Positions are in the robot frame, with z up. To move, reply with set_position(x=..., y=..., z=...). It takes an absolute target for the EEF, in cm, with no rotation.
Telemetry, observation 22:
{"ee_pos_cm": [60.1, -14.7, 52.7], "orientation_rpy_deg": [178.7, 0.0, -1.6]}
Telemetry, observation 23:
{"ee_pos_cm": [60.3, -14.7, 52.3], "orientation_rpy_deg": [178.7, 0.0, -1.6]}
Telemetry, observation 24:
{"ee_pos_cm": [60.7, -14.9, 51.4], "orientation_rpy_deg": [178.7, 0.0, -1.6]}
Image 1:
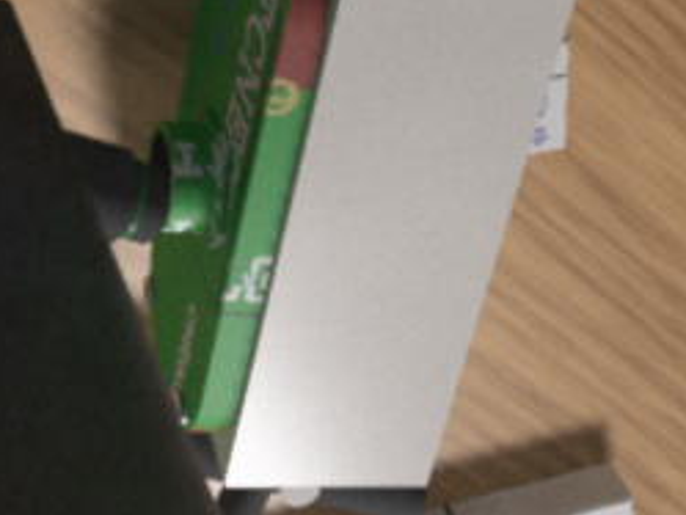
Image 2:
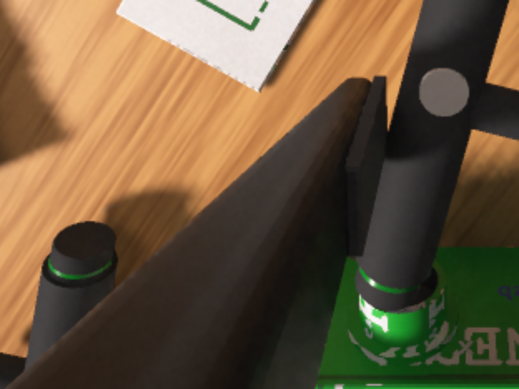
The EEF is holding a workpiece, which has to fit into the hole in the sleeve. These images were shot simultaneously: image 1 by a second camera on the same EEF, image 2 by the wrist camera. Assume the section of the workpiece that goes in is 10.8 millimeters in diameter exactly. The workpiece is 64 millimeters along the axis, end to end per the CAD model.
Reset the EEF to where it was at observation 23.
set_position(x=60.3, y=-14.7, z=52.3)
